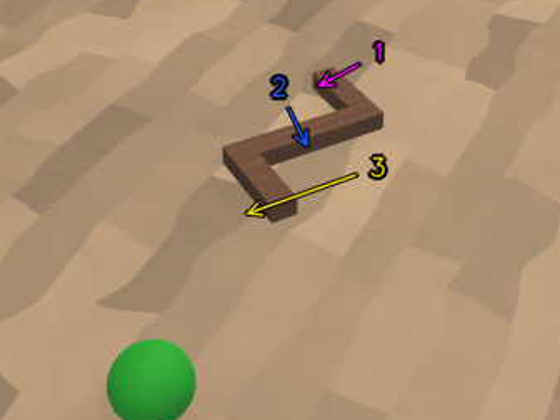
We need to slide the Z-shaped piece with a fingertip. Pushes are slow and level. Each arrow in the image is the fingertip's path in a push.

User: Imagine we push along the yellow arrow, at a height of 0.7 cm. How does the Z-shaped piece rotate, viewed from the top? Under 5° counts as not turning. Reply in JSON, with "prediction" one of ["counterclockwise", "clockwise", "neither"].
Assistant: {"prediction": "clockwise"}
